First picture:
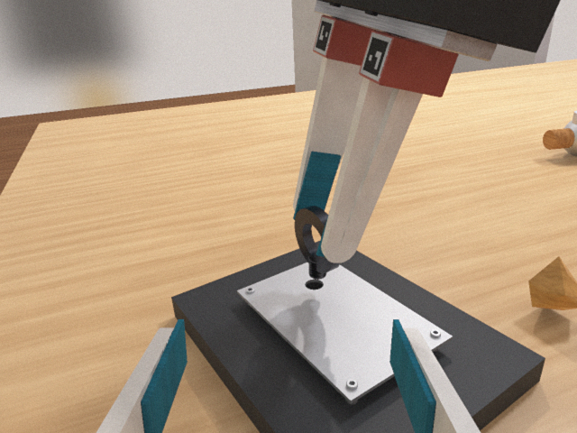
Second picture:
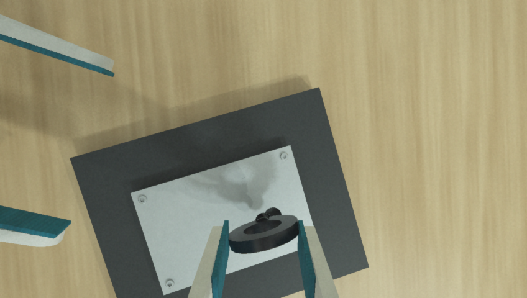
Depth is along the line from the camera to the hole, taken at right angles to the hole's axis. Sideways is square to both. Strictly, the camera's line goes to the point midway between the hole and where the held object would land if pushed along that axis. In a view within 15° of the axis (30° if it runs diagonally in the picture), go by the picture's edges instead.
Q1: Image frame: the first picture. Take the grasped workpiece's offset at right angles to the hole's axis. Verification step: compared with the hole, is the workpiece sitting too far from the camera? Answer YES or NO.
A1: NO
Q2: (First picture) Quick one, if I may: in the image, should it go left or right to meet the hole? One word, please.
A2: left
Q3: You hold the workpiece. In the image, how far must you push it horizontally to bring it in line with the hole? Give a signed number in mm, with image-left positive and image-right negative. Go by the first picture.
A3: +2 mm
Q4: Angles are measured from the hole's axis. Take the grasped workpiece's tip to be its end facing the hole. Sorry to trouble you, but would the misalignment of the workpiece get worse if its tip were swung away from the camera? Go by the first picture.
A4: Yes
